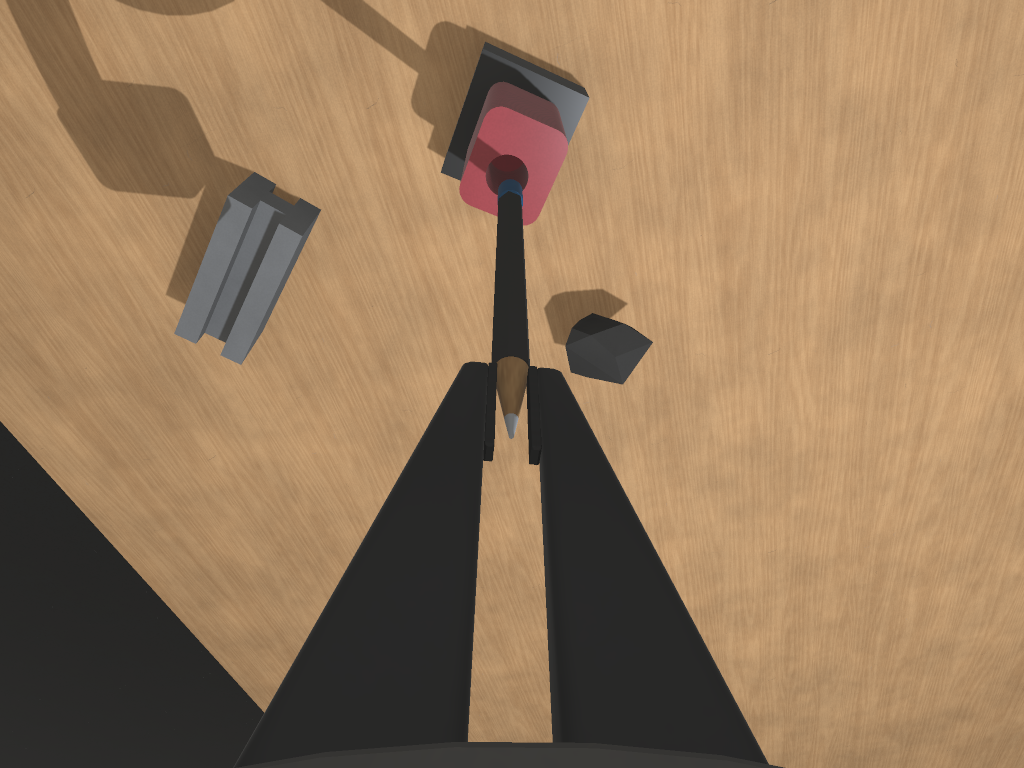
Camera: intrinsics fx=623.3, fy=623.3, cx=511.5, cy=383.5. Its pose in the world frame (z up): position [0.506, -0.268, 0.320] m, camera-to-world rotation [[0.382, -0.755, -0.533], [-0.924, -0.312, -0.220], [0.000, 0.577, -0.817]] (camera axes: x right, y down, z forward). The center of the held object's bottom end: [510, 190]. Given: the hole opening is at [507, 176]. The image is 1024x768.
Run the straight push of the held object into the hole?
Yes. It's lined up and straight, so push it straight in.
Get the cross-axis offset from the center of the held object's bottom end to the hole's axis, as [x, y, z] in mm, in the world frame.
[-0.6, 1.2, 0.0]
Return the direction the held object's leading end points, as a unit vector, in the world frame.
[0.00, 0.00, -1.00]
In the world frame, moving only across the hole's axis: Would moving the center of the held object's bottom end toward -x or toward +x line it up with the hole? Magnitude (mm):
0.6 mm -x
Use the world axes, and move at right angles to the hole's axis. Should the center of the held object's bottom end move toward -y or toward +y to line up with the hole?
+y
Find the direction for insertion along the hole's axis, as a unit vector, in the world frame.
[0.00, 0.00, -1.00]
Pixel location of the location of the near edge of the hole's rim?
[507, 154]
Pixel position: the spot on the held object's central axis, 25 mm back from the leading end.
[510, 214]
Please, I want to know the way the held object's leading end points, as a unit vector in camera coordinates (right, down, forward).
[0.00, -0.57, 0.82]
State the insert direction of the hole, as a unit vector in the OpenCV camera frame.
[0.00, -0.58, 0.82]
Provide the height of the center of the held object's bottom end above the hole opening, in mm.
17.4
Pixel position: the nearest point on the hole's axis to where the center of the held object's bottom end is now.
[506, 191]
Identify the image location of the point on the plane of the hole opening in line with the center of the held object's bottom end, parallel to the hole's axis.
[510, 176]
